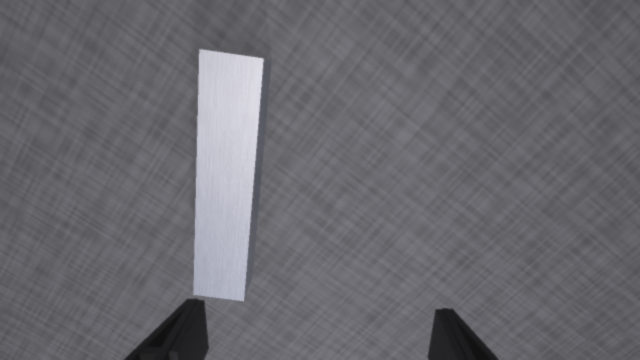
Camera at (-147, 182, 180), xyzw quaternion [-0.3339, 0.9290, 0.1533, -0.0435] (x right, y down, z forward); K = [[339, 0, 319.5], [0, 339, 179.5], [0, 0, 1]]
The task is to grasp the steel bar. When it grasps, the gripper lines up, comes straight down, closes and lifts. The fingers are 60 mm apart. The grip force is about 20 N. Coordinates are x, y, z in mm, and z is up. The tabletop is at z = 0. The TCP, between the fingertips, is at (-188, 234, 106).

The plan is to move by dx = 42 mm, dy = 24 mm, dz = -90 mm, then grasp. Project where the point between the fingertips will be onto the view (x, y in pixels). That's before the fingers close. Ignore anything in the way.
(230, 187)

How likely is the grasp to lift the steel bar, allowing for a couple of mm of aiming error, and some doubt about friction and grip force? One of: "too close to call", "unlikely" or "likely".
likely

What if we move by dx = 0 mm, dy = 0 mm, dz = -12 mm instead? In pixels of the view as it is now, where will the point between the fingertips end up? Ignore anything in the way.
(319, 299)

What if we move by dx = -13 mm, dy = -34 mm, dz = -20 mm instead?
(422, 234)
